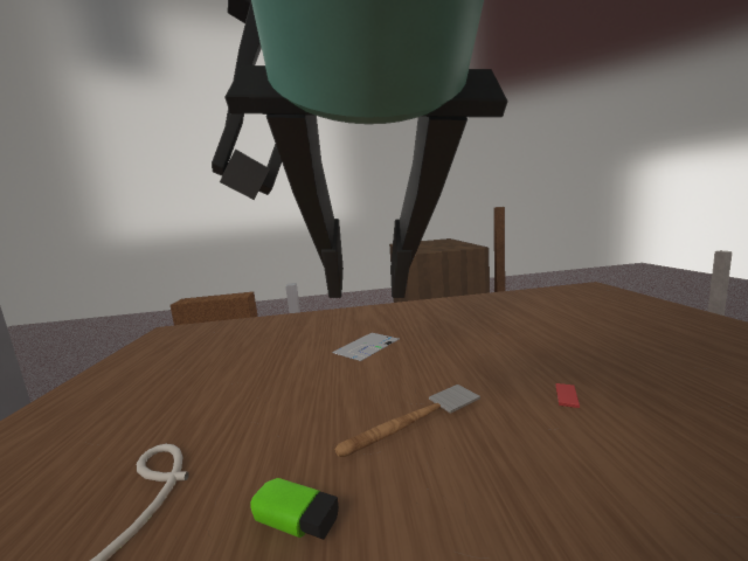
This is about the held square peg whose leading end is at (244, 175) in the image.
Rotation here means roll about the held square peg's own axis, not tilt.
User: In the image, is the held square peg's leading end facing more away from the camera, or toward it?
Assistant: toward
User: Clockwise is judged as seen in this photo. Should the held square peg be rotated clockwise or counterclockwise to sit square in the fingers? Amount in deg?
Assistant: counterclockwise, 6°
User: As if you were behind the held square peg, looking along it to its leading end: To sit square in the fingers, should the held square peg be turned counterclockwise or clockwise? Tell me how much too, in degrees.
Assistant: clockwise, 6°
